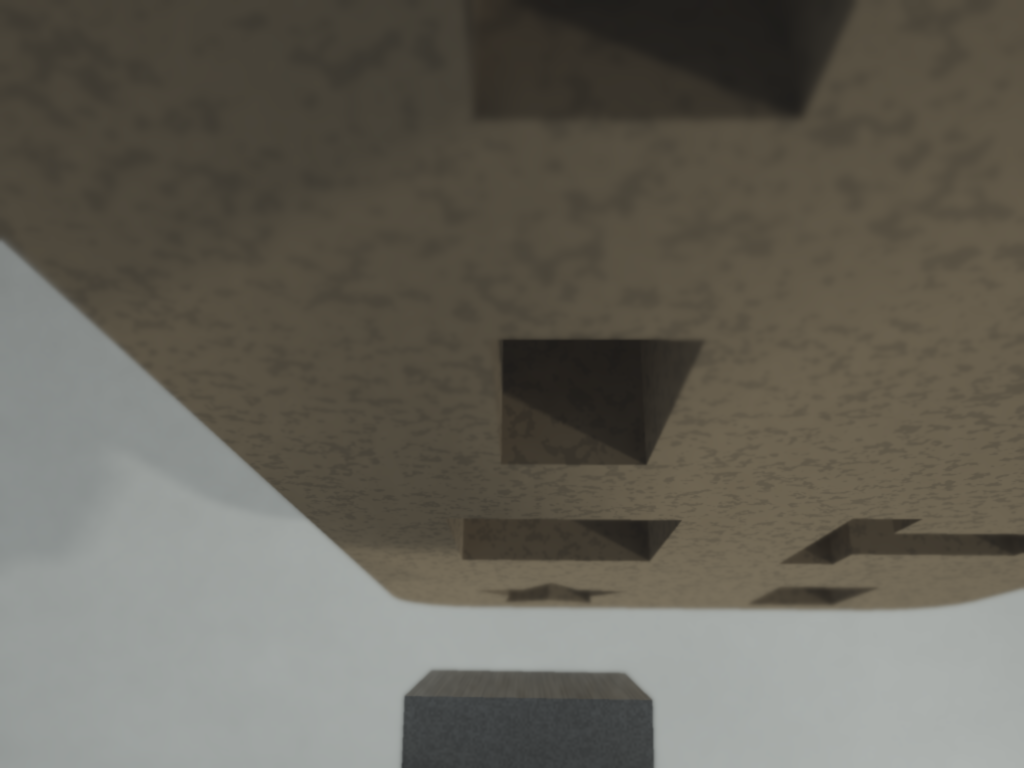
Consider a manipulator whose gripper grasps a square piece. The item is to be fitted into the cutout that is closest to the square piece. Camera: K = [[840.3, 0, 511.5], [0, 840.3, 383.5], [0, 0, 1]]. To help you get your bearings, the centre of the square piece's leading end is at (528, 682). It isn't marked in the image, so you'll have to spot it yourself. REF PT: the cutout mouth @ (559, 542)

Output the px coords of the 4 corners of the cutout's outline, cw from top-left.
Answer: (445, 518), (682, 520), (649, 561), (462, 559)

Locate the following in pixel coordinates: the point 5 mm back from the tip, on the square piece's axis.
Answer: (527, 754)

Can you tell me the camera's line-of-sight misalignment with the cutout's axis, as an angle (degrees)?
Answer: 79

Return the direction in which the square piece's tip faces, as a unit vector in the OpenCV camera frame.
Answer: [0.01, -0.97, 0.22]

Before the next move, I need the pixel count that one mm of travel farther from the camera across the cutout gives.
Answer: 2.5

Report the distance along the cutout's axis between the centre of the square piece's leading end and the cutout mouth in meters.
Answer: 0.0105 m

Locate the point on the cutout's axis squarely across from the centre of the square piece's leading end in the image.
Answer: (560, 682)

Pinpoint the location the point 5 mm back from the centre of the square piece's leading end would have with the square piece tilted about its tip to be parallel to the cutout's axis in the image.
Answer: (527, 755)

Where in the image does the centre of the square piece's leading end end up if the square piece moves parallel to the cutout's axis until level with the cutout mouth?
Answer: (528, 542)

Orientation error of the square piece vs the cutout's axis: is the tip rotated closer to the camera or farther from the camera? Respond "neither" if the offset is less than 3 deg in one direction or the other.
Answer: Closer

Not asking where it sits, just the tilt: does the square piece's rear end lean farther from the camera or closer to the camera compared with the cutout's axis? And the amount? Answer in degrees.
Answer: 9 deg farther

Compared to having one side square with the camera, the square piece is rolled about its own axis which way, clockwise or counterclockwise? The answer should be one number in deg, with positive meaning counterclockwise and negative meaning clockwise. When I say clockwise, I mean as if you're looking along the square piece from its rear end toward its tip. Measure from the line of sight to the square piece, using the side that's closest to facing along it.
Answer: 0

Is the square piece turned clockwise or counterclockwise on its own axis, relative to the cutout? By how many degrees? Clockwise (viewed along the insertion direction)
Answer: 0 deg

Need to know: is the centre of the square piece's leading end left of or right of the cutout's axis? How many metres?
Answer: 0.0024 m left

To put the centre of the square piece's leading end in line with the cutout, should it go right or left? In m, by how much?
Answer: 0.0024 m right

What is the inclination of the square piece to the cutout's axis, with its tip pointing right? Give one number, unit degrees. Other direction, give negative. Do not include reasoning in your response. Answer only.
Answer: 0

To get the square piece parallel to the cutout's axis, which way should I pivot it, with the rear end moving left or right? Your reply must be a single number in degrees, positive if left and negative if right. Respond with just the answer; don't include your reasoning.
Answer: 0
